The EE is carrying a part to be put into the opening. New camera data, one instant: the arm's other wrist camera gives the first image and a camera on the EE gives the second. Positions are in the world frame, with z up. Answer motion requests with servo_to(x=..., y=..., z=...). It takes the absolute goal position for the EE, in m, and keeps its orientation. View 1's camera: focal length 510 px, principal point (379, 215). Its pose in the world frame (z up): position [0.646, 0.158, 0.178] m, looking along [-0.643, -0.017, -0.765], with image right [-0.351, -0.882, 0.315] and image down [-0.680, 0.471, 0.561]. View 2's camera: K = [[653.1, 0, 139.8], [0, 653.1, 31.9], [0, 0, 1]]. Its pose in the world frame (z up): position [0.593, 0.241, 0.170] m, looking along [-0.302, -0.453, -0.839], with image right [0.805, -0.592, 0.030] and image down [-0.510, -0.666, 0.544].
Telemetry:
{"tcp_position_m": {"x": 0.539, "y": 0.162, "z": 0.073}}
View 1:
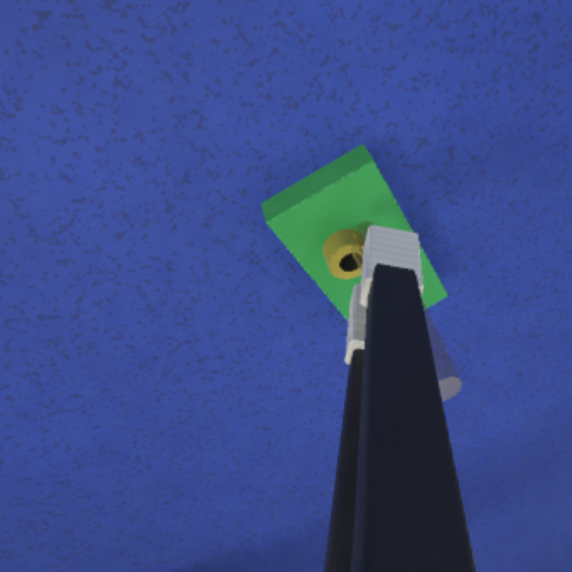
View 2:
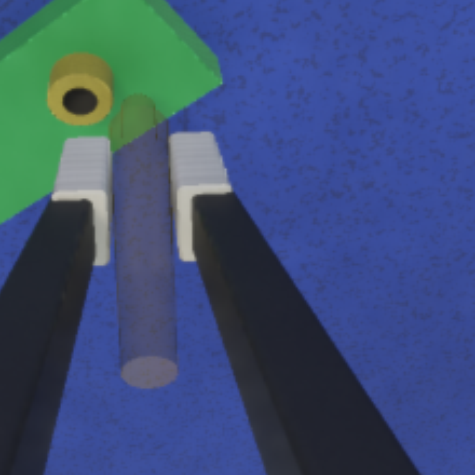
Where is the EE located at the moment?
{"x": 0.539, "y": 0.162, "z": 0.073}
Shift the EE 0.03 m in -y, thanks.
servo_to(x=0.539, y=0.132, z=0.073)
